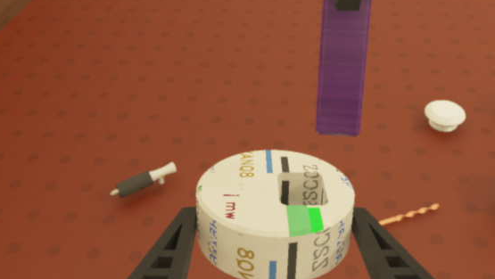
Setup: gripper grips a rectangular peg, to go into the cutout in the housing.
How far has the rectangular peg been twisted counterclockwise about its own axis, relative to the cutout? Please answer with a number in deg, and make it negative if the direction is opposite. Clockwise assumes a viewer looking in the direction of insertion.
-7.5
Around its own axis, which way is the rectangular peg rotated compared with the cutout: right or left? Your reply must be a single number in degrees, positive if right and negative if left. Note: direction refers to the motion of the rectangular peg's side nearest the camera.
-7.5
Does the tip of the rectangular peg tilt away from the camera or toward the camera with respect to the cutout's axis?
toward
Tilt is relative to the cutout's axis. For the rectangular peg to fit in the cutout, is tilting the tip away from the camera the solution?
Yes
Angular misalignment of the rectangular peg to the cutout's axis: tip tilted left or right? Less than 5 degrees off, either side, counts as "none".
none
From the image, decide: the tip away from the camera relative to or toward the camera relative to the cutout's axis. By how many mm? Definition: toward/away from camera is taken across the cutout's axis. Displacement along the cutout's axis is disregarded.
0 mm
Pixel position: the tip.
(336, 126)
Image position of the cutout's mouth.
(301, 188)
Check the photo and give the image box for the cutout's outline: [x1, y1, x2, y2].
[276, 172, 329, 205]
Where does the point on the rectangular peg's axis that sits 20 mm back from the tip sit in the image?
(341, 55)
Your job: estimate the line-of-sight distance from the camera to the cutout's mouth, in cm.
15.4 cm
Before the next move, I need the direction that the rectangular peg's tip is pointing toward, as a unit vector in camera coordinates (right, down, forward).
[-0.03, 0.95, 0.30]
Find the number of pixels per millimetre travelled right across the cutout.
3.4
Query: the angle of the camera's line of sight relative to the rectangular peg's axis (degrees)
69.0
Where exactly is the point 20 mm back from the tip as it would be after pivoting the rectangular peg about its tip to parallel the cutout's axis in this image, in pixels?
(342, 56)
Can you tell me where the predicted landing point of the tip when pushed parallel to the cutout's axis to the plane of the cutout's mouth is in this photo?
(331, 191)
